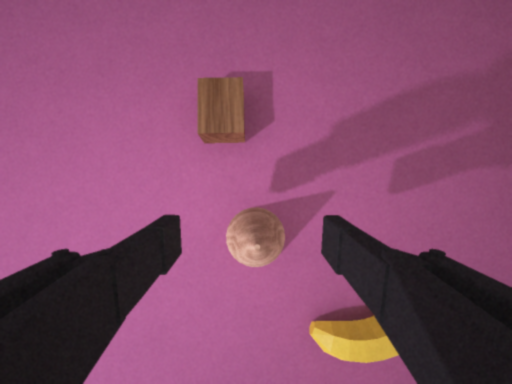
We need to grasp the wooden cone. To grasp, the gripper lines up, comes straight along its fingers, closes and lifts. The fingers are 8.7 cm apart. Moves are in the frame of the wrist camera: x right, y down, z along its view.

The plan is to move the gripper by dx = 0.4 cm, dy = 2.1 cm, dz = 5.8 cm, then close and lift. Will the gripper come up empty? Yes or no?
No

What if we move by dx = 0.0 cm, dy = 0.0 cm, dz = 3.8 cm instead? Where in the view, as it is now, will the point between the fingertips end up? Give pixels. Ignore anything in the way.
(252, 225)

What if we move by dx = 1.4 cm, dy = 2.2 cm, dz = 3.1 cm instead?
(270, 254)
